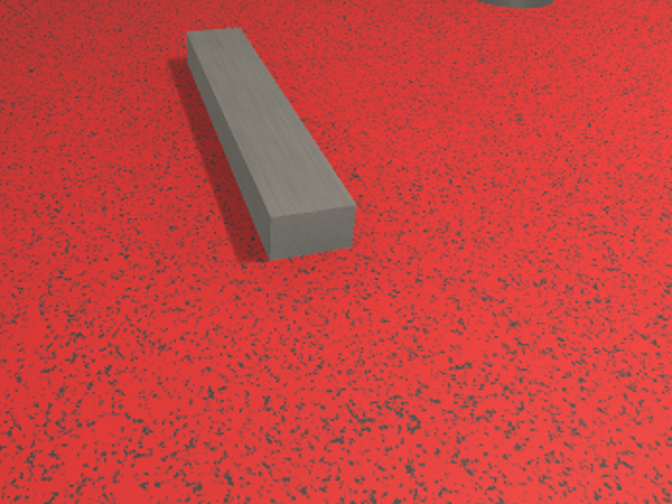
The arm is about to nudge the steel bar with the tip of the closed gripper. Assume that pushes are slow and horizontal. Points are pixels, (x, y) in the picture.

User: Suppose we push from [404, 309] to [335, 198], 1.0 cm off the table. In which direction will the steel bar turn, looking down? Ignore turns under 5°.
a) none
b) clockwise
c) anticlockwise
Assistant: a
